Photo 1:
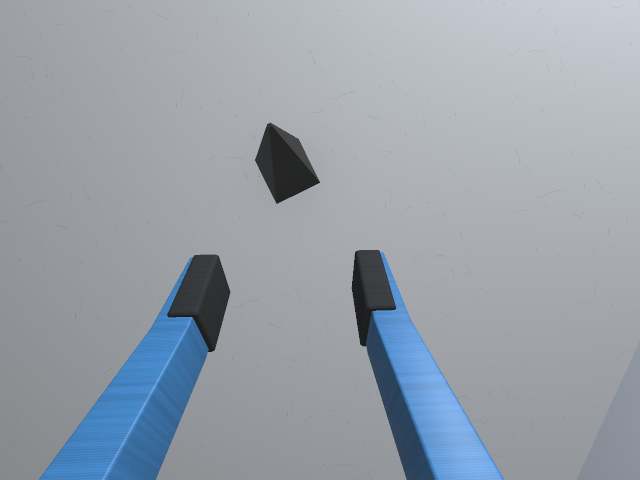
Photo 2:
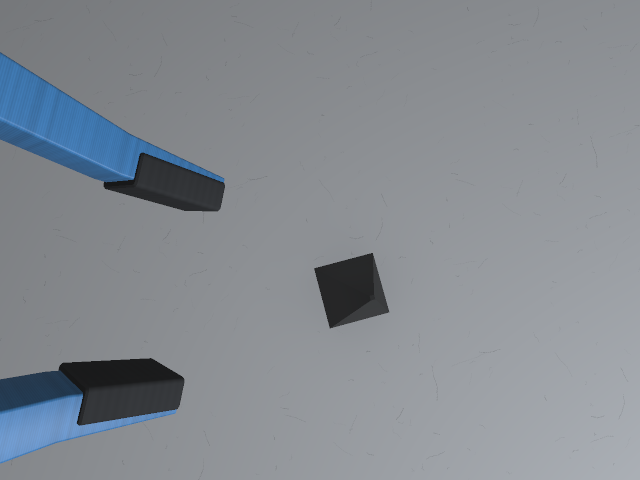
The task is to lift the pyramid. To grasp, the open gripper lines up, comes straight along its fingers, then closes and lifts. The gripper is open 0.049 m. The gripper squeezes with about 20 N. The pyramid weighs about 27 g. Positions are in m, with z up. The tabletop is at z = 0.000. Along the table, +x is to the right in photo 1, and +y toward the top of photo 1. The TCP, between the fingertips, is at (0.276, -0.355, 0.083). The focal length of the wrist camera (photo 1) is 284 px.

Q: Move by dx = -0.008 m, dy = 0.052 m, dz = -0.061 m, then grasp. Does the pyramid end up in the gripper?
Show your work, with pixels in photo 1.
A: Open fingertips: (244, 176) and (326, 174)
Their height above the table: 0.022 m
Way in: clear.
The fingers overlap it by 0.016 m from their tips.
Width at the pads: 0.026 m
Once gripped, the pads press on it about 25° from head-on.
Weight: about 27 g
Center of mass: (284, 163)
The pads can hold that.
Answer: Yes.

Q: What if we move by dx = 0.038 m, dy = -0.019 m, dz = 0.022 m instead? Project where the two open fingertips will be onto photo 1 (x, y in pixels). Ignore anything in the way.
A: (325, 342) and (482, 337)

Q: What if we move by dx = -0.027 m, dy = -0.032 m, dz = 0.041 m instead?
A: (56, 431) and (263, 422)

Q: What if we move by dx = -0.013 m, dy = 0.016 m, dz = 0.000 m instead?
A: (190, 232) and (319, 229)

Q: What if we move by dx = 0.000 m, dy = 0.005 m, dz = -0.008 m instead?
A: (231, 259) and (350, 256)

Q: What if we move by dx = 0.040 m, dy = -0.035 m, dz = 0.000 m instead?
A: (328, 364) and (454, 359)

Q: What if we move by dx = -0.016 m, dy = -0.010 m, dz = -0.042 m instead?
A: (219, 285) and (311, 282)

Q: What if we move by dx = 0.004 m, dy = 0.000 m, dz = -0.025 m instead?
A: (251, 268) and (354, 265)

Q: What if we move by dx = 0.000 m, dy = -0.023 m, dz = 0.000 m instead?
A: (225, 334) and (353, 330)
